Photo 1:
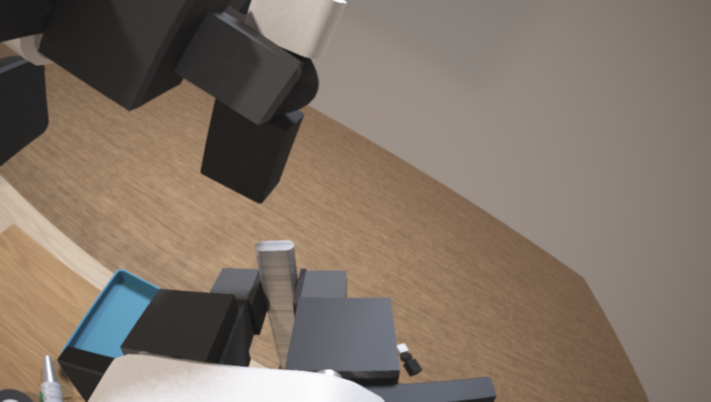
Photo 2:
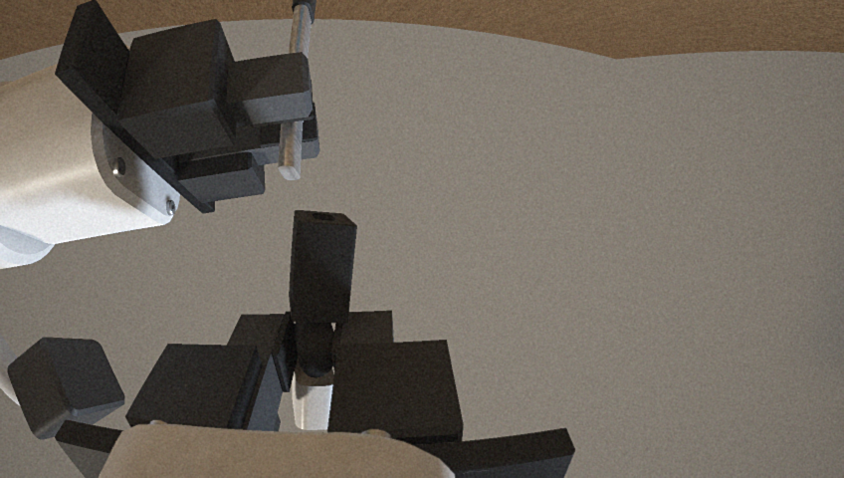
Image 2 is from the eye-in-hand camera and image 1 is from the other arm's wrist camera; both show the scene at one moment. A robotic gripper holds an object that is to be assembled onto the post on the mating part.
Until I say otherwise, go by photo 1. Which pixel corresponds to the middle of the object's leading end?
[240, 177]
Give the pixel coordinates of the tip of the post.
[274, 245]
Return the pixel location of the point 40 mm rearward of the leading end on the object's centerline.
[284, 38]
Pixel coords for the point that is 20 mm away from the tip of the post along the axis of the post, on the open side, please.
[265, 177]
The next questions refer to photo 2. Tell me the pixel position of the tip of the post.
[289, 173]
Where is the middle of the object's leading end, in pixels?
[323, 216]
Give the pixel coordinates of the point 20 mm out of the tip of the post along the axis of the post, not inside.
[287, 246]
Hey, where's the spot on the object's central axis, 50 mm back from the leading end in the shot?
[312, 402]
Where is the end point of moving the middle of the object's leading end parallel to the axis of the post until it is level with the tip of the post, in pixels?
[324, 157]
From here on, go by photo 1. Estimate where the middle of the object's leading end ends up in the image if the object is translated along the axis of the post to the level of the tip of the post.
[247, 224]
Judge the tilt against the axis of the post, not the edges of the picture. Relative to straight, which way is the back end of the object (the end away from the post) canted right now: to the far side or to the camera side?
Camera side
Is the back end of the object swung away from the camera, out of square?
No
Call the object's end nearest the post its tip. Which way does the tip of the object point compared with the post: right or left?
Left
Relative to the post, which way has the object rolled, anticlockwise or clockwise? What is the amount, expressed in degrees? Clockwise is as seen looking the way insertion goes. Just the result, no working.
Clockwise, 17.3 degrees
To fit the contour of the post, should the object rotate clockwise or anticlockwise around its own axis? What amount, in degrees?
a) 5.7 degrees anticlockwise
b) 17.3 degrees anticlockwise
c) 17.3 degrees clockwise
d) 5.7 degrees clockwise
b
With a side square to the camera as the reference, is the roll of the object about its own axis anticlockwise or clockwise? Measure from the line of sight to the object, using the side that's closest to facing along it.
Clockwise
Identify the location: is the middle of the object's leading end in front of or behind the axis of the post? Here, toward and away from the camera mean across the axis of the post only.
Behind
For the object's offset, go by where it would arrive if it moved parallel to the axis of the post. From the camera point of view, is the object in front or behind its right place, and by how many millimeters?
Behind, 12.8 mm
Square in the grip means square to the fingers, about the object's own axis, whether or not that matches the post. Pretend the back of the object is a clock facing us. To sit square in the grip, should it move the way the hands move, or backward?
It should move backward, 15.5°.
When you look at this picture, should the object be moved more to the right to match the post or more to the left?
right
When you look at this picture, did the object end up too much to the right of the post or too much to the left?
left
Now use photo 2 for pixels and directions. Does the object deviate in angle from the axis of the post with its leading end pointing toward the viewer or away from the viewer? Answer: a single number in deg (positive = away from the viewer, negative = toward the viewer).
-23.5
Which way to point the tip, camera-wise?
Away from the camera.
